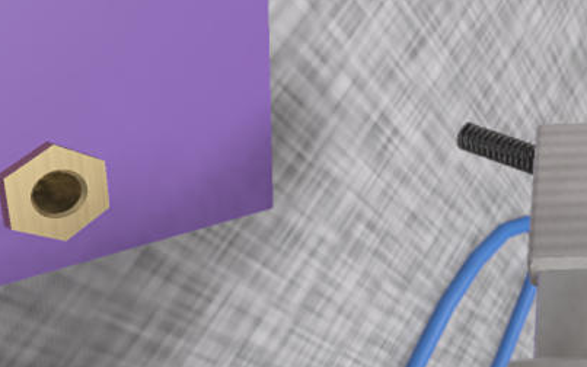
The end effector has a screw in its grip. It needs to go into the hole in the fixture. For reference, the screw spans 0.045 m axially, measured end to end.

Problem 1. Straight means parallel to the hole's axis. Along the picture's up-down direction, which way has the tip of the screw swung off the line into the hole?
Upward

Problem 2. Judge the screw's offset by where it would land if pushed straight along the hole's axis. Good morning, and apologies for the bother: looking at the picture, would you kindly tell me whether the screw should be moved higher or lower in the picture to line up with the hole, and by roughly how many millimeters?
Lower, by 33.2 mm

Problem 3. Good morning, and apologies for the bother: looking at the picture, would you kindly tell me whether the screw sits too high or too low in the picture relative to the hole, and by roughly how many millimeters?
Too high, by 33.2 mm

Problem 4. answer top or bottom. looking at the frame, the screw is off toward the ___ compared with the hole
top

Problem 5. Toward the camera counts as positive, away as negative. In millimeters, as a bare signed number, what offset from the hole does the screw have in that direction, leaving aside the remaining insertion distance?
-48.9

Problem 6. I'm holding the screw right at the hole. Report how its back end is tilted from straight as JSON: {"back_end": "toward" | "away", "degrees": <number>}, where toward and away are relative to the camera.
{"back_end": "away", "degrees": 4}

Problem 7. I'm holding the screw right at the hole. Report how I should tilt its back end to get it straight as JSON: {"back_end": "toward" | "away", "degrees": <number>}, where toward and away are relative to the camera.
{"back_end": "toward", "degrees": 4}

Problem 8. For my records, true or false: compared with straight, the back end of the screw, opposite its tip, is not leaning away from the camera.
False
